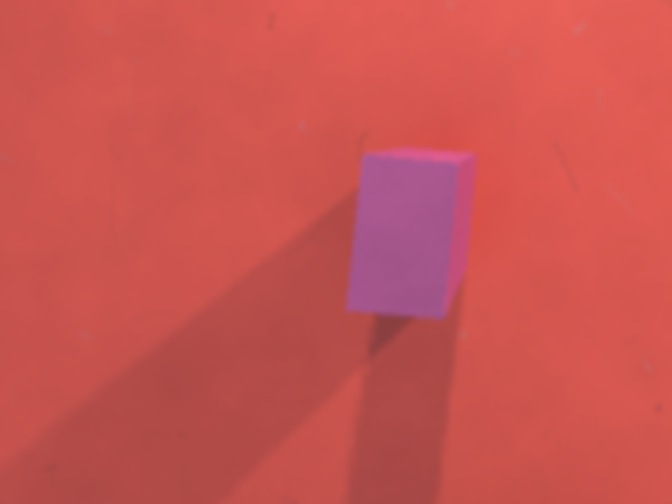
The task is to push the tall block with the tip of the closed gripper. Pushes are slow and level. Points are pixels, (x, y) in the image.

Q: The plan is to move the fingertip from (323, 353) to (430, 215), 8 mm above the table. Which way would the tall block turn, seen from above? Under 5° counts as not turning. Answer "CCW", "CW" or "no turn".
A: no turn
